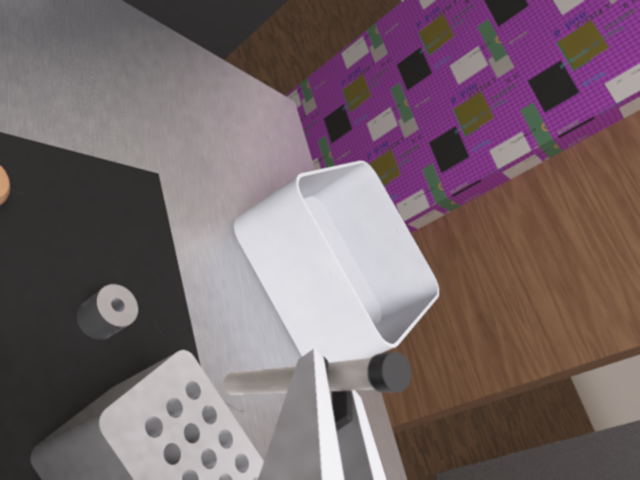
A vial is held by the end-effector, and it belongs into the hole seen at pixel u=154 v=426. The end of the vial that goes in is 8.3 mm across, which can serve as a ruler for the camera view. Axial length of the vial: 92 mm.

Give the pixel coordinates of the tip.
(231, 383)
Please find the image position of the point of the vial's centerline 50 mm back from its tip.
(303, 378)
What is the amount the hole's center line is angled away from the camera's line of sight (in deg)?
37°
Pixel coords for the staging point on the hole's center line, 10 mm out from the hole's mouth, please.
(168, 420)
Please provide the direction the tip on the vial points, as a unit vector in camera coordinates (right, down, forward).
[-0.58, 0.24, 0.78]
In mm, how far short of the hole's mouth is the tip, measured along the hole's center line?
46 mm
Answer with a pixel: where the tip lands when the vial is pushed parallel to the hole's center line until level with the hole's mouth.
(161, 416)
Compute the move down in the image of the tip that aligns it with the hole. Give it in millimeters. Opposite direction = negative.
3
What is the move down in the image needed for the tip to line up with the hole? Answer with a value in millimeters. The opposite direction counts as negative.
3
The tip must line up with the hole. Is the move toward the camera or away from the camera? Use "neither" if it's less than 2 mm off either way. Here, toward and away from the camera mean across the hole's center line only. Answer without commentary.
Toward
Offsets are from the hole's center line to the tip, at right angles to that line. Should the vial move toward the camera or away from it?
toward
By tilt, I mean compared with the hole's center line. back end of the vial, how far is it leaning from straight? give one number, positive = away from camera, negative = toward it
-20°
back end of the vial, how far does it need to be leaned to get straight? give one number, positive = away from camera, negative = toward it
+20°
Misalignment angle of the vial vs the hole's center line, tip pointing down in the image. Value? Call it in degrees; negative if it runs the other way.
-9
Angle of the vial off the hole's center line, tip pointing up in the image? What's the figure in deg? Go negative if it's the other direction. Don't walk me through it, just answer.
9
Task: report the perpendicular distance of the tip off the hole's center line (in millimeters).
6 mm
